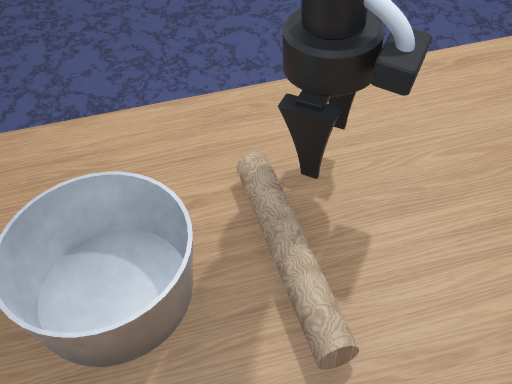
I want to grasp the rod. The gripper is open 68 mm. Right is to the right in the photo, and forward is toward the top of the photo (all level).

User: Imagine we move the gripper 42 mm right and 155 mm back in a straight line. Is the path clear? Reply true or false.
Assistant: true
